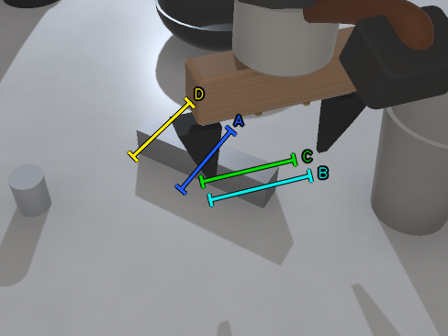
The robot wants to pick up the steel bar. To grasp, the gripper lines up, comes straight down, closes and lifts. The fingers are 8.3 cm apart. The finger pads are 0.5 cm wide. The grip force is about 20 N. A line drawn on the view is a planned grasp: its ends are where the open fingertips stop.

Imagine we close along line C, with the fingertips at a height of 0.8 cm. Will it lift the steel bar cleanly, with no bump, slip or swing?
No.
